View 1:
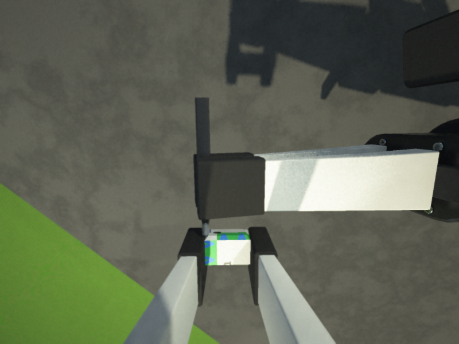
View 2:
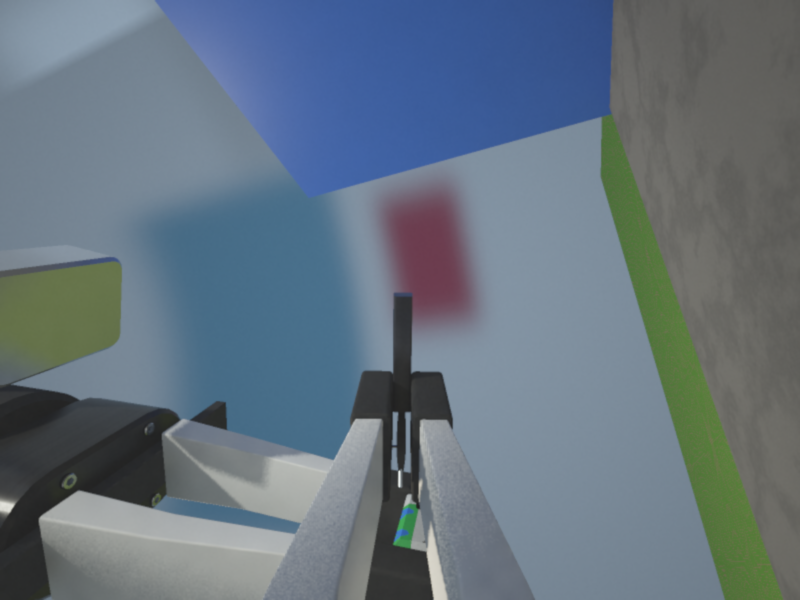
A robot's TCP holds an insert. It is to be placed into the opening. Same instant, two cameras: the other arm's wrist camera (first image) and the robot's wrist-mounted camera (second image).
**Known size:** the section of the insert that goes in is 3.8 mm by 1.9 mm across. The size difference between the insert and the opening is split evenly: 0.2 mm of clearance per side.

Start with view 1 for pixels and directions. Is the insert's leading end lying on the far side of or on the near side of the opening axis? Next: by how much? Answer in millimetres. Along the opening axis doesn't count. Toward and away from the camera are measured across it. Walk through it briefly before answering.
View 1: tip at (205, 234), opening at (217, 232)
View 2: tip at (400, 484), opening at (419, 504)
Let g be the gap along the axis, d the offset away from view 1's camera, and s the offset to the right in view 1
s ≈ -6.0 mm
In view 1 it looks -0.7 mm out along the axis: 0.9 g + 0.43 d + 0.01 s = -0.7
In view 2 it looks -6.7 mm across the axis (right is positive): 1.0 d - 0.07 s = -6.7
Solving: g = 2.7 mm, d = -7.1 mm
So: Near side, 7.1 mm

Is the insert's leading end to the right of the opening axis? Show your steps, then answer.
Tip at (205, 234), opening at (217, 232)
Gap along the axis ≈ 2.6 mm
Pushed straight in, it lands at (205, 239)
Its miss has a component of 11.4 px left
Scale that way ≈ 1.9 px/mm
Offset = 11.4 / 1.9 = 6.0 mm
So: No
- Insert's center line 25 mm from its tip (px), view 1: (204, 187)
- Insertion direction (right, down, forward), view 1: [0.01, 0.98, 0.19]
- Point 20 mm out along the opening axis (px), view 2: (421, 450)
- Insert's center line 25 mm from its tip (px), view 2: (401, 417)
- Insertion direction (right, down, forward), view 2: [-0.01, 0.98, 0.21]
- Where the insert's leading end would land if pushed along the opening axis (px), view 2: (400, 491)
